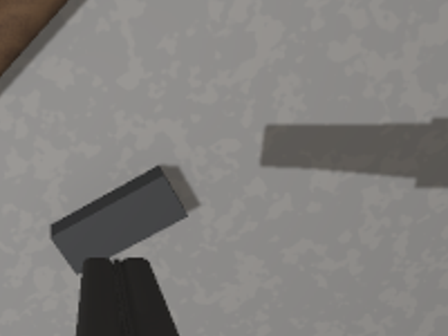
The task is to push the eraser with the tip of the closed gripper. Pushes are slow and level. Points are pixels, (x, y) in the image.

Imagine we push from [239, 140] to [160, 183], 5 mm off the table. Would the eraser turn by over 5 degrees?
No.
